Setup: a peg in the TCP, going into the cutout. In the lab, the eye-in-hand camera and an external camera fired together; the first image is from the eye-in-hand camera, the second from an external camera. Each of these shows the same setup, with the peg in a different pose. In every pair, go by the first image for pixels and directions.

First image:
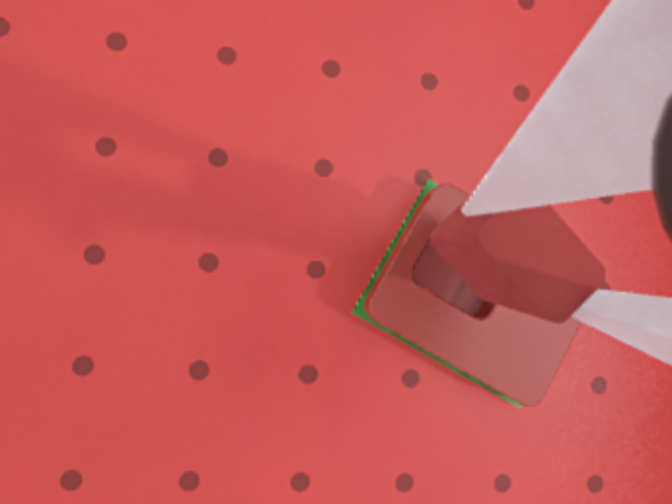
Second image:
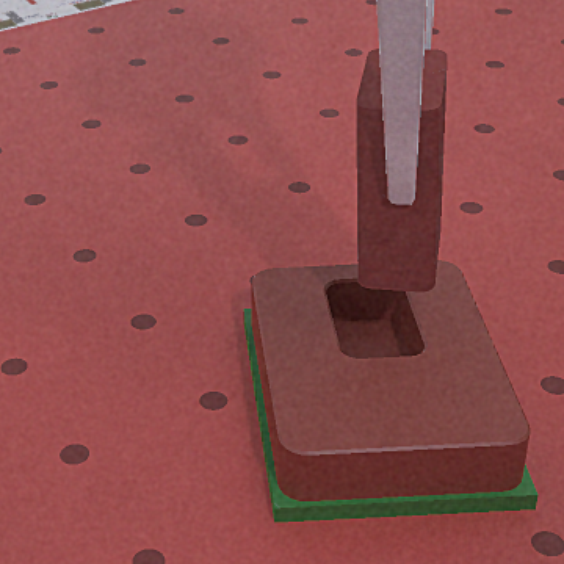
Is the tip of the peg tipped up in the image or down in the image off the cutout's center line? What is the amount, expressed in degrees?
Up, 4°
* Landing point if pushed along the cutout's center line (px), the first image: (461, 254)
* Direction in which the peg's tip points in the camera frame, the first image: [-0.14, -0.01, 0.99]
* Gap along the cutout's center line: 18.8 mm

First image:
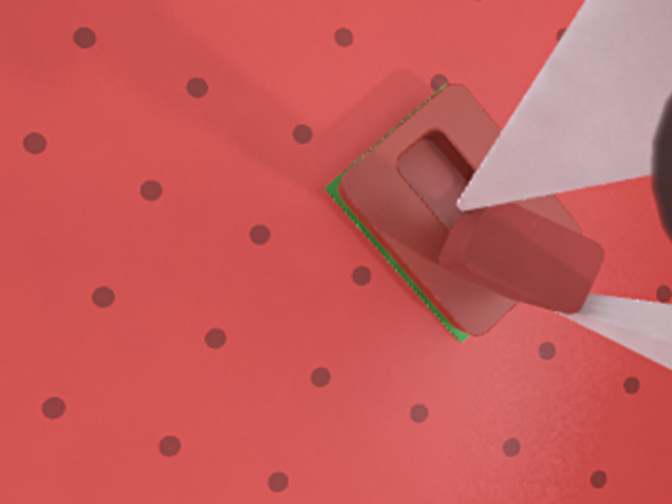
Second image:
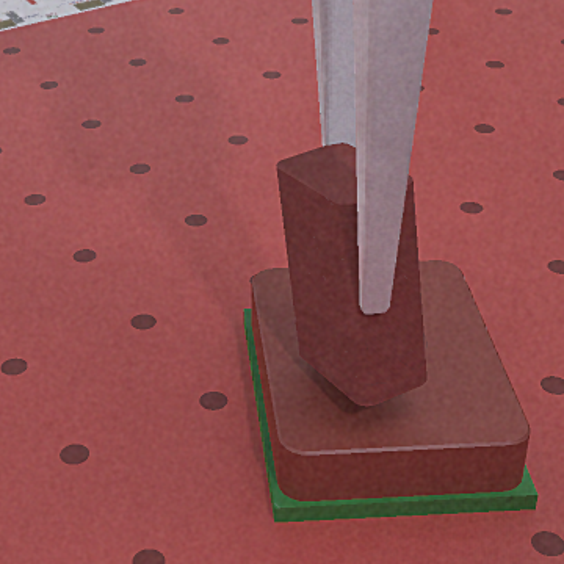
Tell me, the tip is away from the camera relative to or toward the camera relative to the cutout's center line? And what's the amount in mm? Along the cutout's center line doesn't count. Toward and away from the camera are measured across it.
Away, 6.9 mm
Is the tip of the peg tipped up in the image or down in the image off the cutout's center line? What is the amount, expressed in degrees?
Down, 3°
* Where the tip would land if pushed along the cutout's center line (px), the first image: (480, 258)
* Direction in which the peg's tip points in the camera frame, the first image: [-0.01, 0.03, 1.00]
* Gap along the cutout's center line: 8.4 mm

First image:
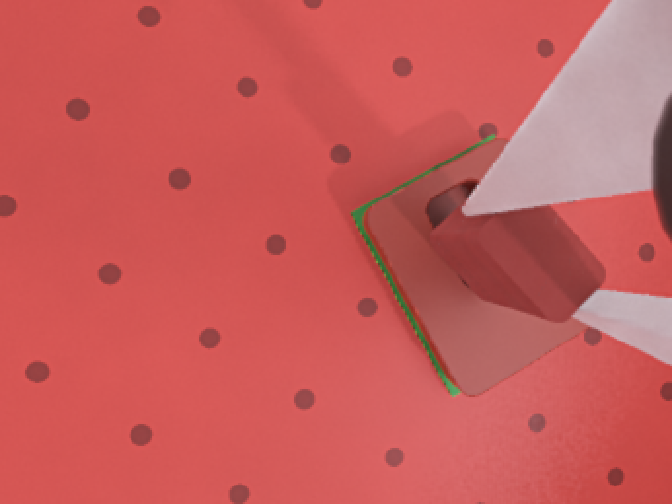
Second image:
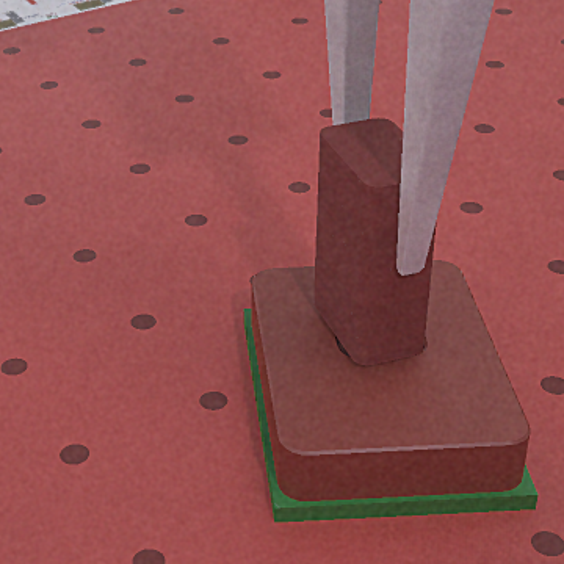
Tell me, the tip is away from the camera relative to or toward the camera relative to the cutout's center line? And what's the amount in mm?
Away, 0.3 mm
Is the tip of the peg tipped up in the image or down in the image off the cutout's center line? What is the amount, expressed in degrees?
0°
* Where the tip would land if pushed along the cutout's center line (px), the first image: (473, 252)
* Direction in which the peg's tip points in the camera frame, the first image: [-0.14, -0.01, 0.99]
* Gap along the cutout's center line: 2.3 mm
